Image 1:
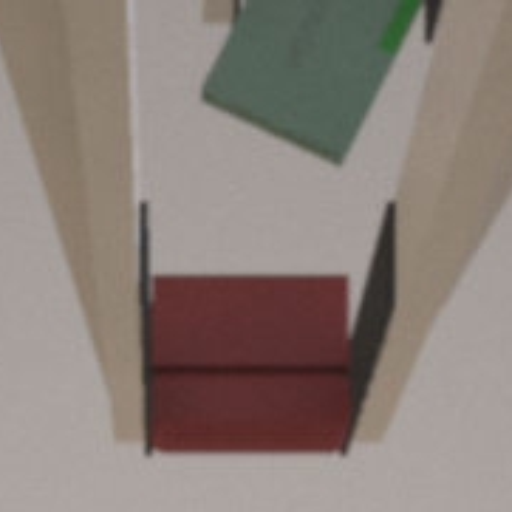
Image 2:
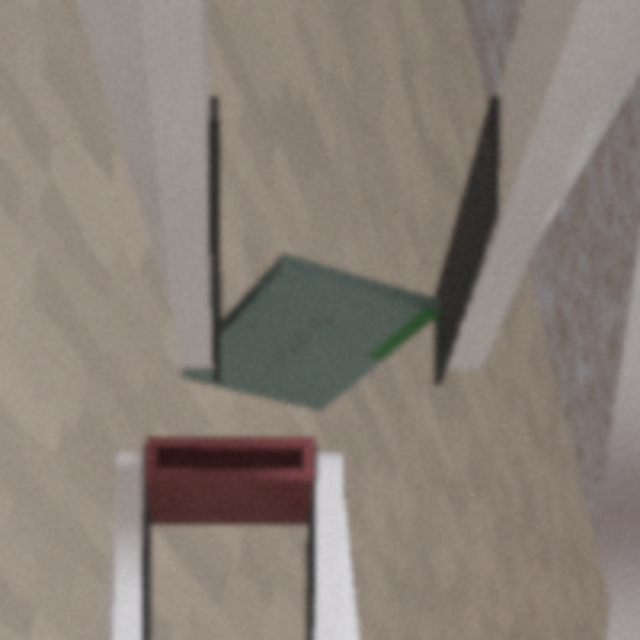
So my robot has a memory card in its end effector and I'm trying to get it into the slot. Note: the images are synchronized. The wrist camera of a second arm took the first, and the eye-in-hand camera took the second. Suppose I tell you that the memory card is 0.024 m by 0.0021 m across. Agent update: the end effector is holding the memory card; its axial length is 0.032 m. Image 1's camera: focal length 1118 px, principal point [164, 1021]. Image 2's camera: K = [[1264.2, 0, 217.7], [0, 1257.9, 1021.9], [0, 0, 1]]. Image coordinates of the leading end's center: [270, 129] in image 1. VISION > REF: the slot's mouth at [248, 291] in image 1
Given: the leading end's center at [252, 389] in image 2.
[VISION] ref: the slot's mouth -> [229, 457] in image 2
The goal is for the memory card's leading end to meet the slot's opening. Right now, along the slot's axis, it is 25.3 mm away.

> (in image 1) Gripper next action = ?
Tilt the memory card's rear end 26° left and 3° to the near side, pivoting on its leading end. Move the memory card 3.4 mm left. Then slide it straight in.
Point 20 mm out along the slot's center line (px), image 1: [248, 162]
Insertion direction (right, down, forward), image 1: [0.00, 1.00, -0.03]
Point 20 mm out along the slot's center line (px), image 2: [229, 405]
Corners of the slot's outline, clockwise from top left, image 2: [155, 446], [304, 447], [304, 469], [155, 468]
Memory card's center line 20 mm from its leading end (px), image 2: [318, 327]
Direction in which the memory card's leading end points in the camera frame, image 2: [-0.43, -0.02, 0.90]
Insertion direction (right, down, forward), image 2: [0.01, -0.04, 1.00]
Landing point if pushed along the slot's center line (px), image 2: [249, 457]
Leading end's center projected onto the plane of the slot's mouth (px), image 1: [271, 291]

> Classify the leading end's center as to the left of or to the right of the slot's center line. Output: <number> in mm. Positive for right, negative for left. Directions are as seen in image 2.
3.4

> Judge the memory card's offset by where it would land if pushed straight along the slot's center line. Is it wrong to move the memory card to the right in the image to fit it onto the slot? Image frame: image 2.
Yes

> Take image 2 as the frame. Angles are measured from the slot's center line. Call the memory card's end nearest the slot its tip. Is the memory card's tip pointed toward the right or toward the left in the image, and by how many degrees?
Toward the left, 26°

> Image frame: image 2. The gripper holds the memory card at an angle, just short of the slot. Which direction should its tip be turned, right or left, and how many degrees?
Right, 26 degrees
